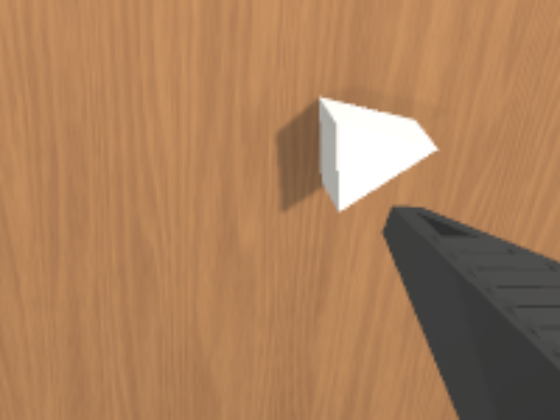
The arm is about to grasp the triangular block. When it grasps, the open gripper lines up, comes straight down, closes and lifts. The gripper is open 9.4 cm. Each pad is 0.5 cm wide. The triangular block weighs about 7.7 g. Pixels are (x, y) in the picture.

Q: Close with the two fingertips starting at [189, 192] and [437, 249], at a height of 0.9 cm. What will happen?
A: The fingers miss it, and close on air.
